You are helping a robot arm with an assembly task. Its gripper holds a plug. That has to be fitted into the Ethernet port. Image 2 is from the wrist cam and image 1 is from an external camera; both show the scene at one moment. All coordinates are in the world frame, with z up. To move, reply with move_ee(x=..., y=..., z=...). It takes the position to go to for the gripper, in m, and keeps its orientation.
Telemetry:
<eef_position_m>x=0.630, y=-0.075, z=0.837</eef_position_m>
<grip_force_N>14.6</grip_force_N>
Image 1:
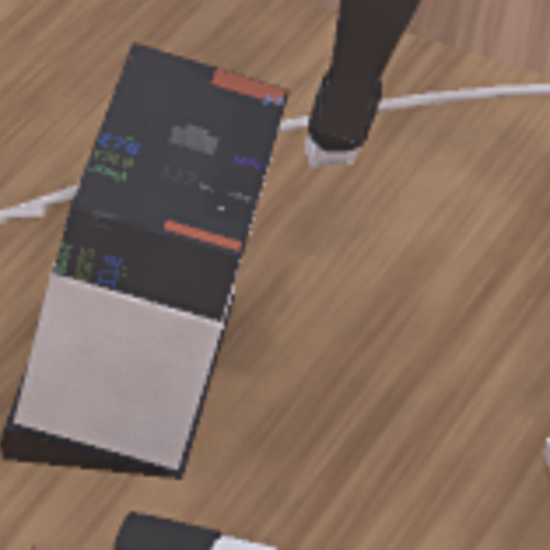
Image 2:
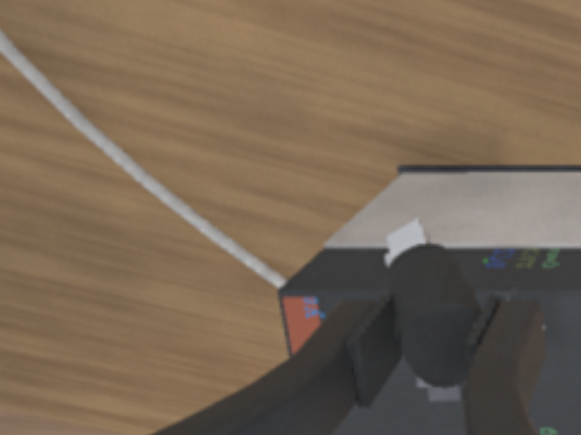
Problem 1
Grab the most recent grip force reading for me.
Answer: 14.6 N
